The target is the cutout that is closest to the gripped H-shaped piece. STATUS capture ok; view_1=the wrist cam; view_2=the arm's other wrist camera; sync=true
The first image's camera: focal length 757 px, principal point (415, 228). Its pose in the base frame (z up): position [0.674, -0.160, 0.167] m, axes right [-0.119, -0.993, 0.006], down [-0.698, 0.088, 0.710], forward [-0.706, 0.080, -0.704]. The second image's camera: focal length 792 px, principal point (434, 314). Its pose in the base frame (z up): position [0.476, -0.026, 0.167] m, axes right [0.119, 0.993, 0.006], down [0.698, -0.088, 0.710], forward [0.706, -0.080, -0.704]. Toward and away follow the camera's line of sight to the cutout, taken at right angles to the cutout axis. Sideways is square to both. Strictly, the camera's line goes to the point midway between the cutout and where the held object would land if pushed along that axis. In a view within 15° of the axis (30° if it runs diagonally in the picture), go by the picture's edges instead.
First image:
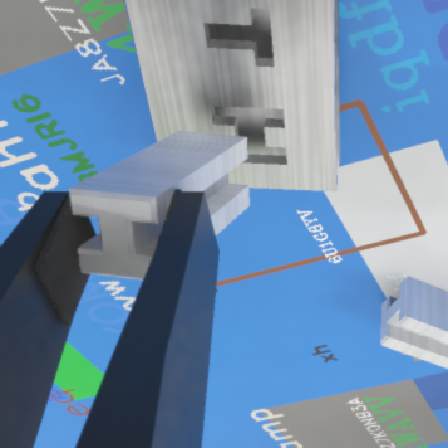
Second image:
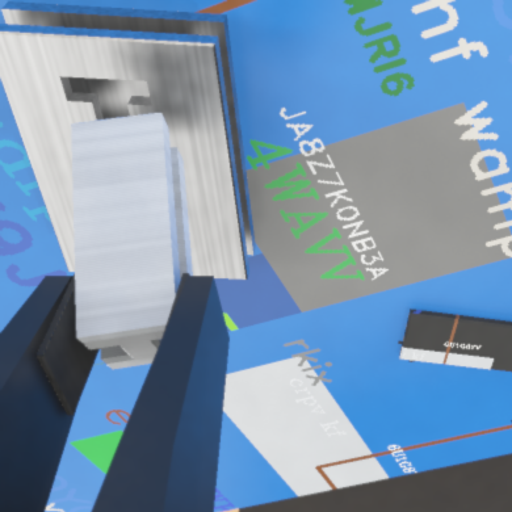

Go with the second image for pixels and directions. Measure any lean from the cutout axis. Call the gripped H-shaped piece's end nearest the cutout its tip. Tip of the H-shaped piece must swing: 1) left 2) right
2

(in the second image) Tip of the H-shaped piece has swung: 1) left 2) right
1

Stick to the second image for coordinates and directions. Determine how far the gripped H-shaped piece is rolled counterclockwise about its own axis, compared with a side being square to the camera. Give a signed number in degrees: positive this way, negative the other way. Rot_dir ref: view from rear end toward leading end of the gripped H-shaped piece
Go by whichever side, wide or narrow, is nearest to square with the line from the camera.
+15.1

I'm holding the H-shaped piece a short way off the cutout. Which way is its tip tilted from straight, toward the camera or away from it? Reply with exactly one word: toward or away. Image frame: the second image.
toward

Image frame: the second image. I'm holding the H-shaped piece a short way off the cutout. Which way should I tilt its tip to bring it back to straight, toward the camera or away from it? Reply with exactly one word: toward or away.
away

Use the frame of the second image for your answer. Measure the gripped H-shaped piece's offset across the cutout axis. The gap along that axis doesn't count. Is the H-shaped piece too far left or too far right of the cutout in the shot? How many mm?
Right, 5.1 mm

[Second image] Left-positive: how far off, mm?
-5.1 mm

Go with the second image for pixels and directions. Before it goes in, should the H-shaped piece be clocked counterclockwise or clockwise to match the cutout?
clockwise

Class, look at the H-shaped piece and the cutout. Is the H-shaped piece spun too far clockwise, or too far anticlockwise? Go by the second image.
anticlockwise

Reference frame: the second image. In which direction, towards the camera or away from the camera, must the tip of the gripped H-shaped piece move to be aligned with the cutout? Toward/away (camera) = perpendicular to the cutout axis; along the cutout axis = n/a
away

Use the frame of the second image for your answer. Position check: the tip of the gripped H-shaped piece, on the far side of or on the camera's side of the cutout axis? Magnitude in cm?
camera's side, 0.49 cm
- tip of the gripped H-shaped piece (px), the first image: (215, 167)
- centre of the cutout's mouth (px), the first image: (250, 136)
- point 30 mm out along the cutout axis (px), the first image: (230, 219)
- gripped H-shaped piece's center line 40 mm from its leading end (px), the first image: (132, 225)
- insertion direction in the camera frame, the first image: [-0.01, -0.71, 0.70]
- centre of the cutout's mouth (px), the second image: (112, 116)
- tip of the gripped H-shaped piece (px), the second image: (130, 140)
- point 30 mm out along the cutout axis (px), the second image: (69, 200)
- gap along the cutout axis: 1.09 cm
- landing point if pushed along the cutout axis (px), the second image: (143, 112)
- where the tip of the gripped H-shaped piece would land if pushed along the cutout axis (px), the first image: (223, 139)

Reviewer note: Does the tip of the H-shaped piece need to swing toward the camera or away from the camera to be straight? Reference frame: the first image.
The tip needs to swing 19.3° toward the camera.
